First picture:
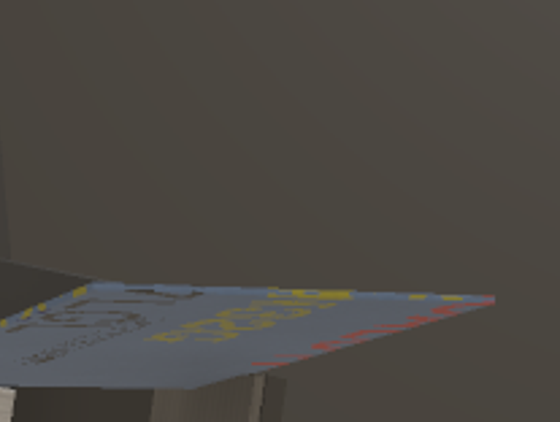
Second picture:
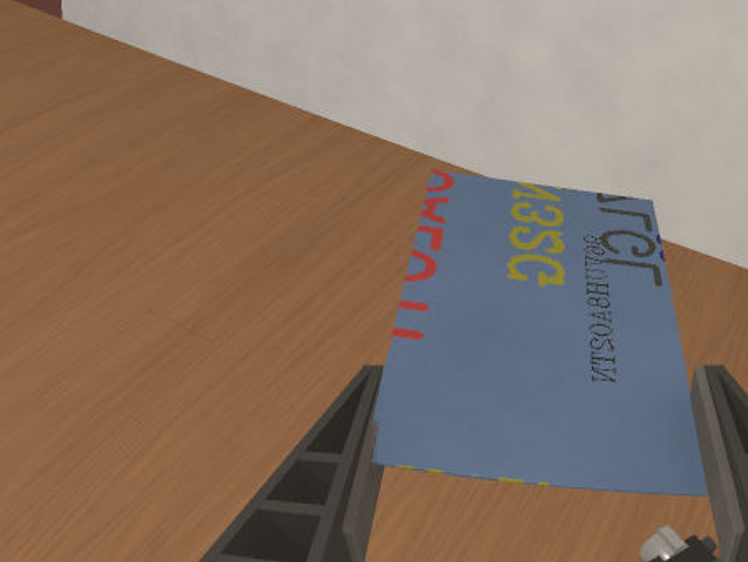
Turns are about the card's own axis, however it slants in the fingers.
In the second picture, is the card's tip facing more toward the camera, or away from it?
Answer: away
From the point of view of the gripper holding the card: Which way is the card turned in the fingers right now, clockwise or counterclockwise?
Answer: clockwise
